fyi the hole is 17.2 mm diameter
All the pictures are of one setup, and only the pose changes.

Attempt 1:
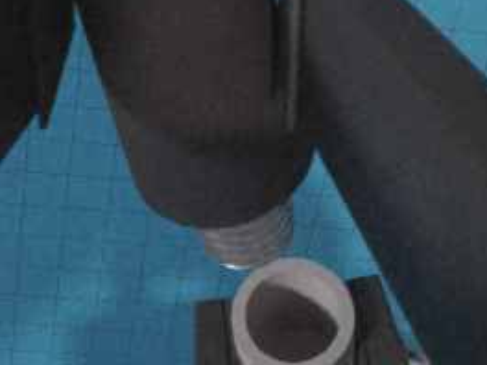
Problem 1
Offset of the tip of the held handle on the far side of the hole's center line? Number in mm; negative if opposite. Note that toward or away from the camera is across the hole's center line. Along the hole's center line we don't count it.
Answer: 0.8
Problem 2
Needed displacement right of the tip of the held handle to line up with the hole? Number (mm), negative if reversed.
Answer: 5.9
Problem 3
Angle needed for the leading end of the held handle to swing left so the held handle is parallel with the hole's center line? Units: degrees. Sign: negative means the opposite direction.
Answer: 6
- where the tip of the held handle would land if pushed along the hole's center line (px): (259, 313)

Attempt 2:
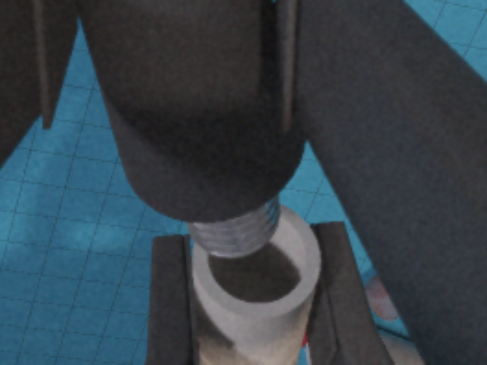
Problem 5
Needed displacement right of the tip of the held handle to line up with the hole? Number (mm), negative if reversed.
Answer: 4.6
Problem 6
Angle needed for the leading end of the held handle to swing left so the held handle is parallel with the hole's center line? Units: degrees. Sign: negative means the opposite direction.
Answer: 12
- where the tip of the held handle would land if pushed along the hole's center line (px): (230, 252)

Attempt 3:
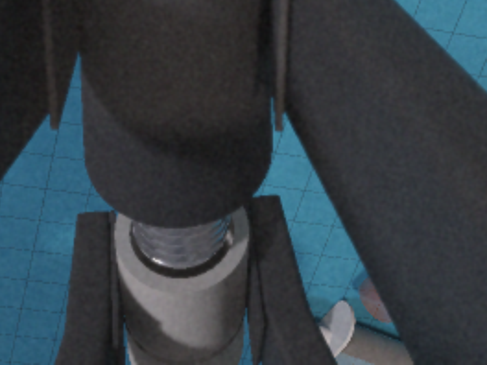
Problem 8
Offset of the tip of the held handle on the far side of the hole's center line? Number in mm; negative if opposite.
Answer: -0.4
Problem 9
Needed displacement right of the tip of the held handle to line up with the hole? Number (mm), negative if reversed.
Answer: 0.1
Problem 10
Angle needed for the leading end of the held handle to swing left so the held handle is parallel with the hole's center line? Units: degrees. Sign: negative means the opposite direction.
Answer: 0
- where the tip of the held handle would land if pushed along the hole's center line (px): (181, 231)
